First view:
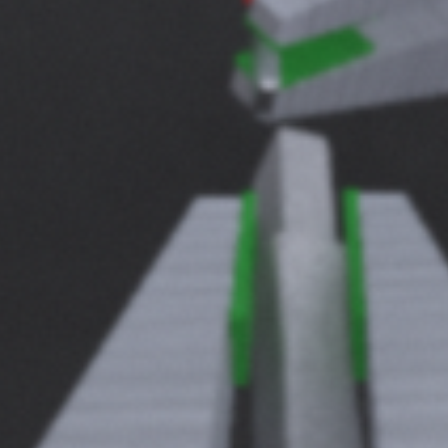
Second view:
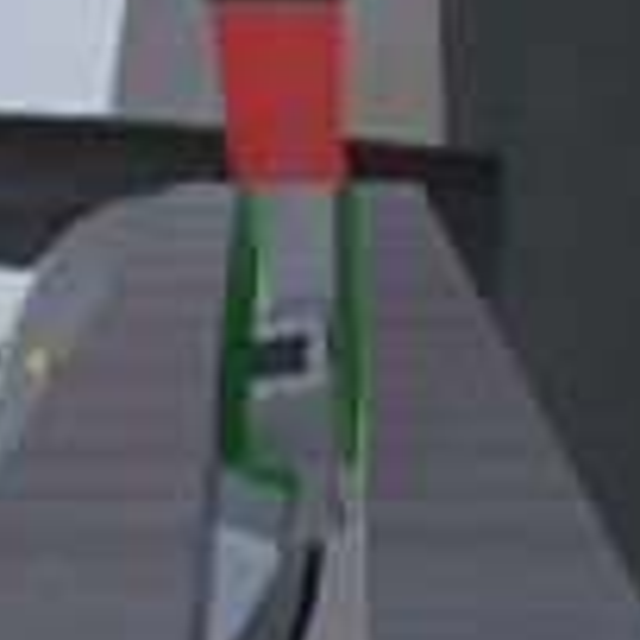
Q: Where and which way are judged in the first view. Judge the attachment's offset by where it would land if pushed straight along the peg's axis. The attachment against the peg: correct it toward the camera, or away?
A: away
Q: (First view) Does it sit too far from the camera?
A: No.
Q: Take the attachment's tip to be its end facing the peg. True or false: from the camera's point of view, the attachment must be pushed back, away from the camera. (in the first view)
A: True
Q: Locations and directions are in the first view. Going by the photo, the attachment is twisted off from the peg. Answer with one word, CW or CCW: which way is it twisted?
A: CW
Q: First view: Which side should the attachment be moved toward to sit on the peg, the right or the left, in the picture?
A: left
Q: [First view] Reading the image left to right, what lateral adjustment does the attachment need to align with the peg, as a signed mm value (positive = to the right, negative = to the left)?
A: -3.4 mm
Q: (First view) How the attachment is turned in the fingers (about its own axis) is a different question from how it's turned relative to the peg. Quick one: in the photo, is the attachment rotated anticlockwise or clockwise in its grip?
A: It's rotated clockwise in its grip.
